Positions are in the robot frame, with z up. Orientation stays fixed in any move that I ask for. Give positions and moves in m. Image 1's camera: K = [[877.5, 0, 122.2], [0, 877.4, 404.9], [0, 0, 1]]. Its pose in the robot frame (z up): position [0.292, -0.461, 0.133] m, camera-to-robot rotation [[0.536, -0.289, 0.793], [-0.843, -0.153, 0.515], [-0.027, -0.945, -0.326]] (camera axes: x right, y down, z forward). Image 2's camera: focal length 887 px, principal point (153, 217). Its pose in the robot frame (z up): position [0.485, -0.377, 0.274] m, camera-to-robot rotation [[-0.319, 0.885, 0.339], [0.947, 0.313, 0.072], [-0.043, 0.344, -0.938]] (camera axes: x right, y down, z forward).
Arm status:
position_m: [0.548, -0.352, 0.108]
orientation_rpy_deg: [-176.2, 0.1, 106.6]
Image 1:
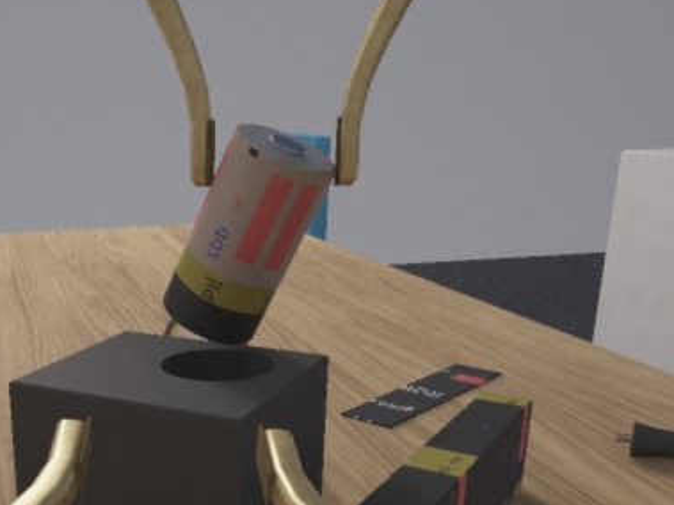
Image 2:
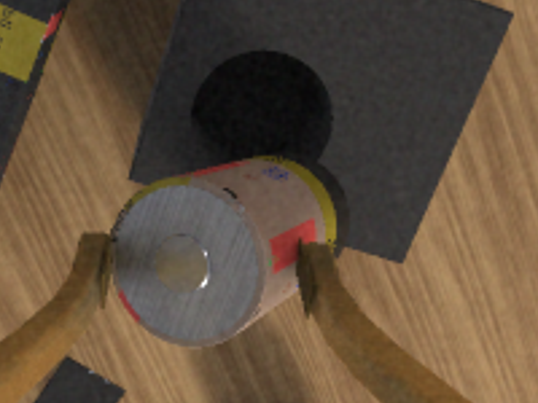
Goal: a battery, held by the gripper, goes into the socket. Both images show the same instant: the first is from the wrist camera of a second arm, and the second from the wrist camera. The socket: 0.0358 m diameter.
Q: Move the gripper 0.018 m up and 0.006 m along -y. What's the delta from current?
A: [0.000, -0.006, 0.018]
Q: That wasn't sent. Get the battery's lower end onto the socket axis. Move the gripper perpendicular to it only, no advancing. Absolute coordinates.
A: [0.529, -0.365, 0.108]
